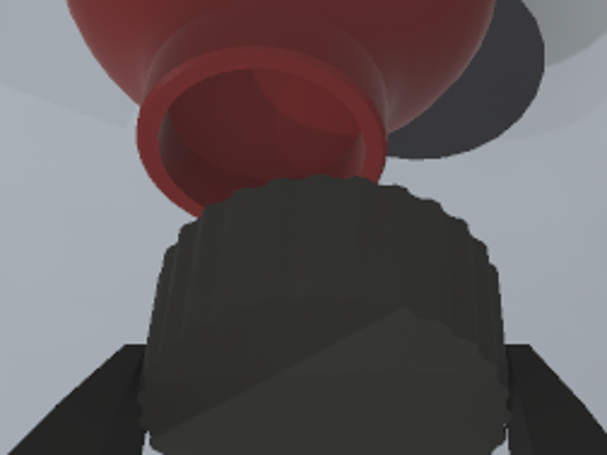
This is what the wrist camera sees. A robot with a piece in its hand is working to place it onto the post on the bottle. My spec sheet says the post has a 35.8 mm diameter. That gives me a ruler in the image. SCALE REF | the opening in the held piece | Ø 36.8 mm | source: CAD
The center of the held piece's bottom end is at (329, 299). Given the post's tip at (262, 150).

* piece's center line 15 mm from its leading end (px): (325, 395)
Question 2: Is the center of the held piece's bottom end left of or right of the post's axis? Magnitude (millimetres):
right, 10.4 mm
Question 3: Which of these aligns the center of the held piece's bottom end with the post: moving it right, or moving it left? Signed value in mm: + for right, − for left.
-10.4
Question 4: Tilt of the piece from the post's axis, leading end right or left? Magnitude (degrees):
0°
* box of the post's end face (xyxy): [140, 54, 381, 234]
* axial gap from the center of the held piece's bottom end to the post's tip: 27.9 mm
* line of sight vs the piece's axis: 49°
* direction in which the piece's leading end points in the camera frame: [0.00, -0.70, 0.71]
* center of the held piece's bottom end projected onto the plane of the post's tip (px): (335, 151)
